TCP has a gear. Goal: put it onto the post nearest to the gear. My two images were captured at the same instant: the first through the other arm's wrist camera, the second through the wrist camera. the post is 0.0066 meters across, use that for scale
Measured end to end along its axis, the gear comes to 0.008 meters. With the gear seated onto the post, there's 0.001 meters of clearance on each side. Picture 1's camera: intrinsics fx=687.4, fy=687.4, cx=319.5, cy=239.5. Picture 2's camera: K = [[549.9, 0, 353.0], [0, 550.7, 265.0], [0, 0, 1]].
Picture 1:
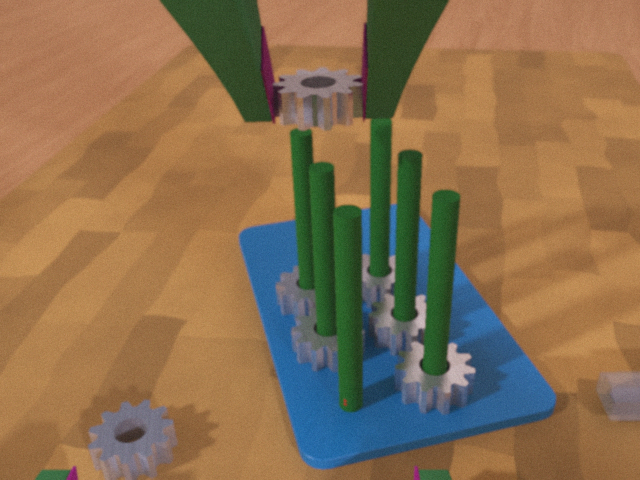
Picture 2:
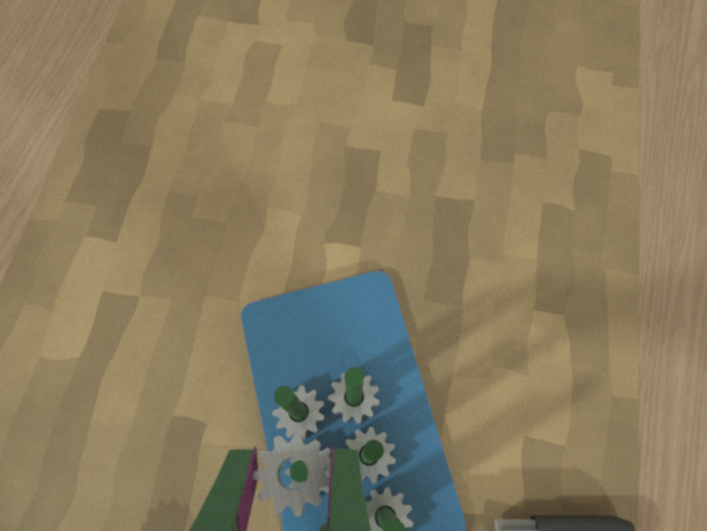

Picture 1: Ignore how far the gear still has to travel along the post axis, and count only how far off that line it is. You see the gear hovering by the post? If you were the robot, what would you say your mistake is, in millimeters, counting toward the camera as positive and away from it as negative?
+0.6 mm
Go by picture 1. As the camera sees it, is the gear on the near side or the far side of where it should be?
the near side
